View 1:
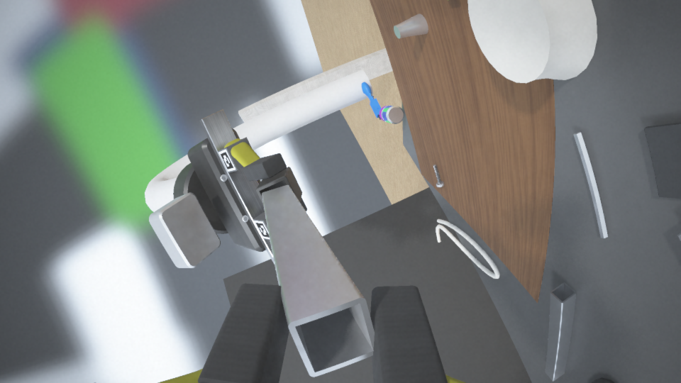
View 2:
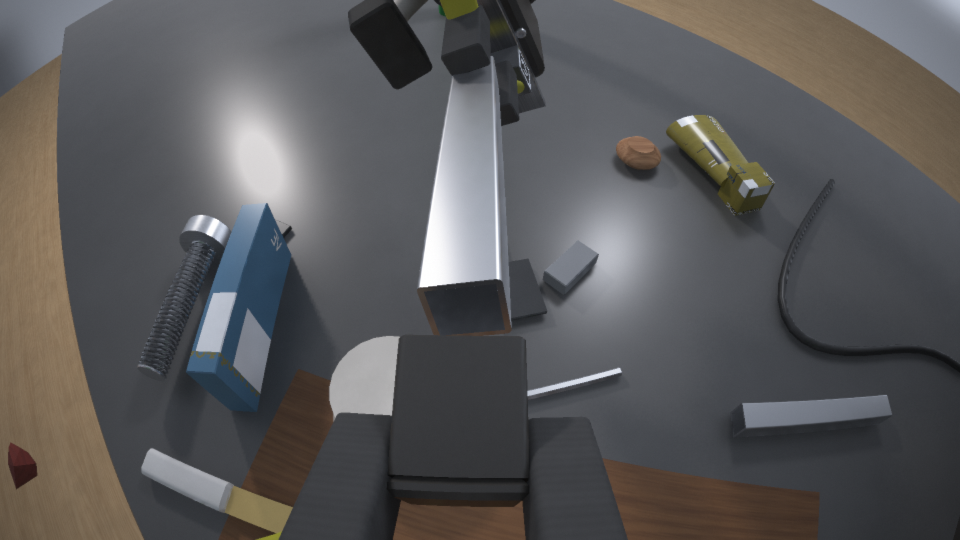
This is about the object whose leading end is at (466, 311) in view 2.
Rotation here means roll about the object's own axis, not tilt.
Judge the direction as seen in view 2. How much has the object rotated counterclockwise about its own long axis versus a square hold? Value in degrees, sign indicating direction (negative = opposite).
-15

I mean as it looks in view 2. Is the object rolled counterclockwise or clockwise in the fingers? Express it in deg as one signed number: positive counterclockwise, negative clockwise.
-15
